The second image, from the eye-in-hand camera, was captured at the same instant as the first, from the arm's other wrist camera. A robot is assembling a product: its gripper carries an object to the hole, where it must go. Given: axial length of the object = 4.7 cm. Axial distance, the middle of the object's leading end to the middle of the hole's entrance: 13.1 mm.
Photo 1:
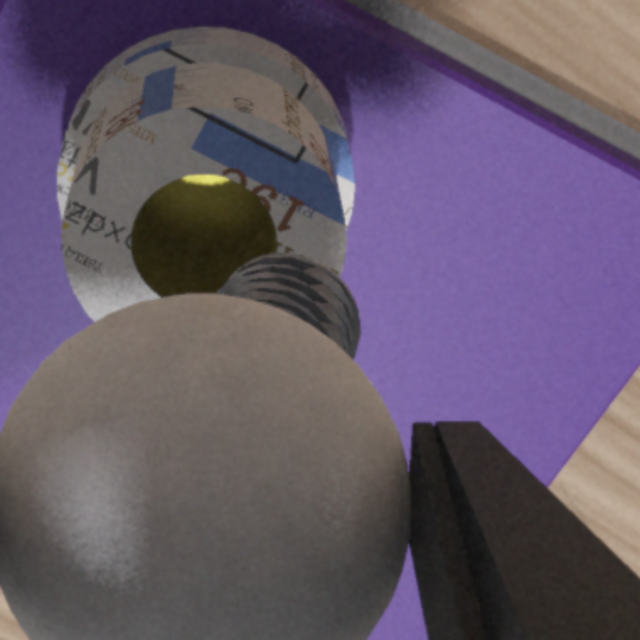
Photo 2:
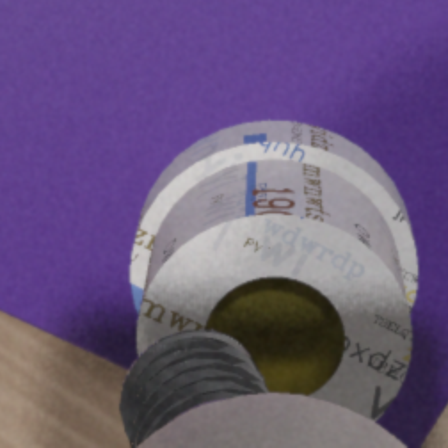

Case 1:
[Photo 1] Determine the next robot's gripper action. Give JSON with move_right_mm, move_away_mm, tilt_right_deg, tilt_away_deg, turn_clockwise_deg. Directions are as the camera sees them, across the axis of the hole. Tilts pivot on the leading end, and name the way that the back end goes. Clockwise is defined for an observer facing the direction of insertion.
{"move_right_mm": -8.1, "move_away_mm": -2.1, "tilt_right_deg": 14, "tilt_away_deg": 0, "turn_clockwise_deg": 0}
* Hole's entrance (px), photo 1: (203, 244)
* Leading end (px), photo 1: (289, 317)
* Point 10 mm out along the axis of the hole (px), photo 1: (202, 286)
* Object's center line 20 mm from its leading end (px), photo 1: (238, 423)
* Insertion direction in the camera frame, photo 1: [0.00, -0.46, 0.89]
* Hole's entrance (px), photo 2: (274, 341)
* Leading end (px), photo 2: (189, 391)
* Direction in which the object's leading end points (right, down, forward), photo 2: [-0.25, -0.27, 0.93]
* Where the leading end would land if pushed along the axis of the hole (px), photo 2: (196, 325)
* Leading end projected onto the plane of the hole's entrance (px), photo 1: (284, 260)
